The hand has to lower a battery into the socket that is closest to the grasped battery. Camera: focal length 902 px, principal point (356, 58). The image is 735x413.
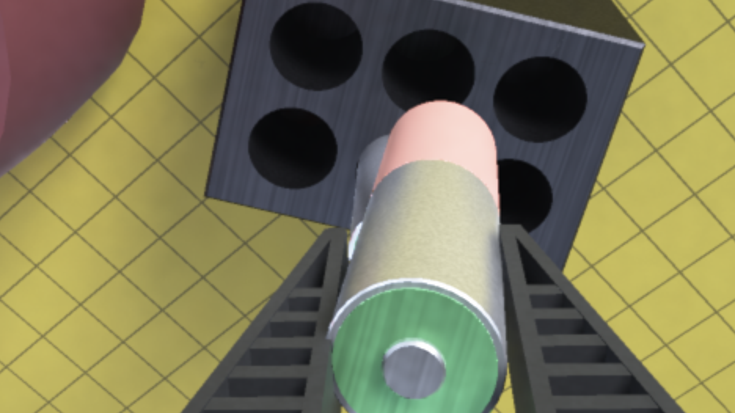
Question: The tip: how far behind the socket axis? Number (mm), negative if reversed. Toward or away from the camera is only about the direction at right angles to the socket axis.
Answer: 1.7

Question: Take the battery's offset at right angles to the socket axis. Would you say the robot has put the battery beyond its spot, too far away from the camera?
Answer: Yes

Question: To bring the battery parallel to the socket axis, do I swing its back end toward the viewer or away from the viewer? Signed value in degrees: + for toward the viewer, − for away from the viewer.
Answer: -7

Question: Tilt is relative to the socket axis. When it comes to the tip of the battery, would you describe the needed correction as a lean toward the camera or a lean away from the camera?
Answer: Toward

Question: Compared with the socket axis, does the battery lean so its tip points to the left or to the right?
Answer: Right

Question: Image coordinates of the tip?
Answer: (441, 152)

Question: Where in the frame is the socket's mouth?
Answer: (428, 73)

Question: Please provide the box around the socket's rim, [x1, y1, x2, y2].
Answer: [381, 29, 475, 116]

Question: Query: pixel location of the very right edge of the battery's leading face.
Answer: (495, 150)

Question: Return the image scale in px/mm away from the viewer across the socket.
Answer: 4.6

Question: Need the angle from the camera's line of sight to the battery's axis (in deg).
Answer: 19

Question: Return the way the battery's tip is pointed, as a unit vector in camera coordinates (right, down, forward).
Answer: [0.13, -0.22, 0.97]

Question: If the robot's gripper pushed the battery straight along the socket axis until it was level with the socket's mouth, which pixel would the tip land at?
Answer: (435, 81)

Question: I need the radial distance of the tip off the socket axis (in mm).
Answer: 2.2
